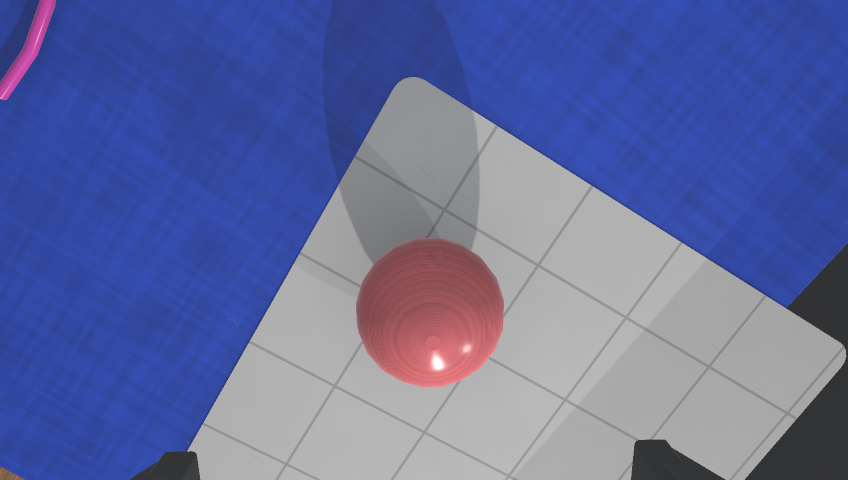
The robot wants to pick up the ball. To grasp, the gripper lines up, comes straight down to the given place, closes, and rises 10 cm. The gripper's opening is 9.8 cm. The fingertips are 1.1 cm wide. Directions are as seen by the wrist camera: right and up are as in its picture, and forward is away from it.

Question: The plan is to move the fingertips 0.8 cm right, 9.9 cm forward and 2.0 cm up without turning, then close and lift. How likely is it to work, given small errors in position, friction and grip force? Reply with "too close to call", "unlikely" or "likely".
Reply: likely

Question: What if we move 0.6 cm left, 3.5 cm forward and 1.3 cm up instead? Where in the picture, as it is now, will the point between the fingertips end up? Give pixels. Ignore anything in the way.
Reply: [398, 376]
